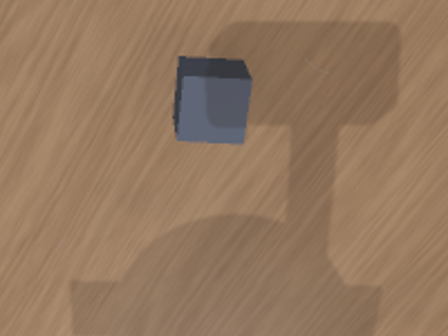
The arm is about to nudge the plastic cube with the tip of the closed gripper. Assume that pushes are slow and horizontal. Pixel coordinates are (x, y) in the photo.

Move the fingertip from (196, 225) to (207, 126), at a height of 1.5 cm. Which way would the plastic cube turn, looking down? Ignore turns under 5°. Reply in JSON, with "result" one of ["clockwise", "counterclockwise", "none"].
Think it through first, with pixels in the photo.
In the photo, it goes mostly up.
The center of mass is at (210, 99). Projected to the push's height, it's at (211, 103).
The push's line passes through the center of mass.
Pushing up, through the center of mass, slides it with almost no turn.
Answer: {"result": "none"}
